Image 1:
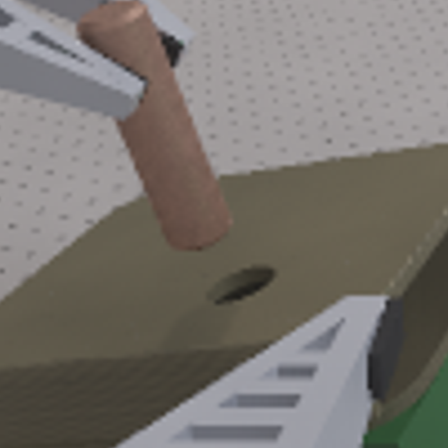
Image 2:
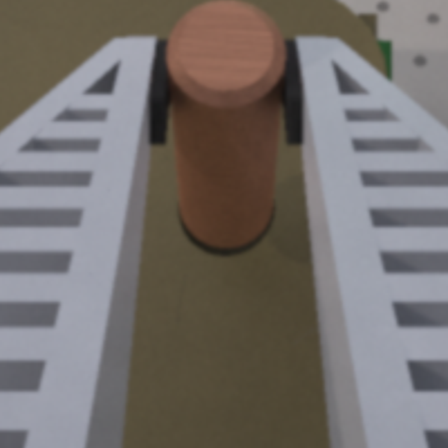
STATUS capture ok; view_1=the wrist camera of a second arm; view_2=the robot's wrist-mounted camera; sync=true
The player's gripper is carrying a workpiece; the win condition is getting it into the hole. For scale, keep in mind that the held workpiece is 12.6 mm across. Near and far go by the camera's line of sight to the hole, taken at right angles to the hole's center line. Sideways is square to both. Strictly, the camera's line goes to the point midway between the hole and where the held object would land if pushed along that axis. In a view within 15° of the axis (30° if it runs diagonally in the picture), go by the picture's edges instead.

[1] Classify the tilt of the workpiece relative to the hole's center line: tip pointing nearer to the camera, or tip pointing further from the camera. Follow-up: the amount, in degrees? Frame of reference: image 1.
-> further, 7 degrees
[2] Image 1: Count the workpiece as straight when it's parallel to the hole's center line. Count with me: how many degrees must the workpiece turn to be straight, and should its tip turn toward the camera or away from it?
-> 7 degrees, toward the camera.
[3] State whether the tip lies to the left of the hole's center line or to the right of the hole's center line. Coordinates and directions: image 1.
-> left
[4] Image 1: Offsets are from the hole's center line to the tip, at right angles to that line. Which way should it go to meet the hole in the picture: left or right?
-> Right
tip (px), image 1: (202, 236)
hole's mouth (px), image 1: (240, 284)
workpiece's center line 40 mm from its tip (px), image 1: (124, 47)
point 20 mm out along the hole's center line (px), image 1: (204, 192)
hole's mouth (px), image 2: (226, 207)
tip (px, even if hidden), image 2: (226, 204)
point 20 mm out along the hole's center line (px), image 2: (211, 162)
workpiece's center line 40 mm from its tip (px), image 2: (226, 76)
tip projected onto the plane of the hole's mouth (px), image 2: (234, 228)
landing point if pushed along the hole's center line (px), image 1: (223, 289)
